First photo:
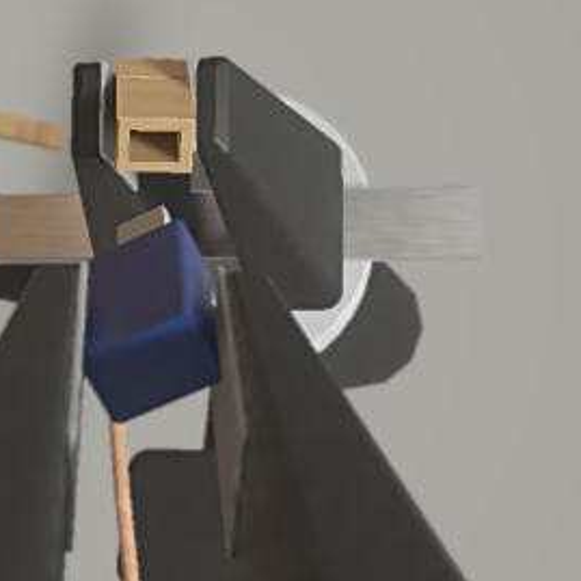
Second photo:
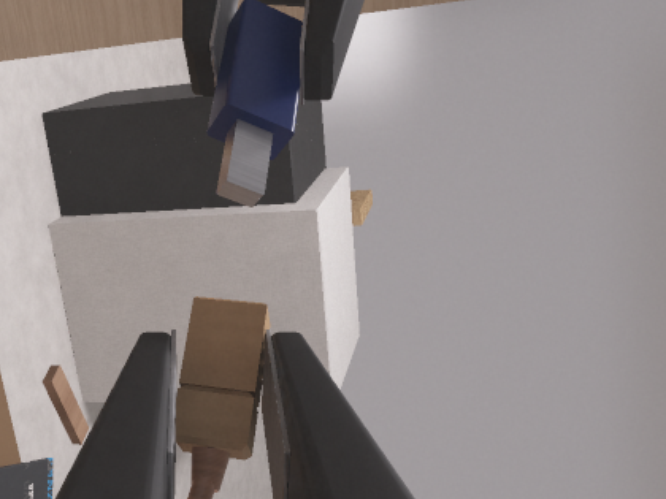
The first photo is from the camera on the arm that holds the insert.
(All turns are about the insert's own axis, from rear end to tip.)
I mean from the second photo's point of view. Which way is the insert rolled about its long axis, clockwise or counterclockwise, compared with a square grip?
Clockwise
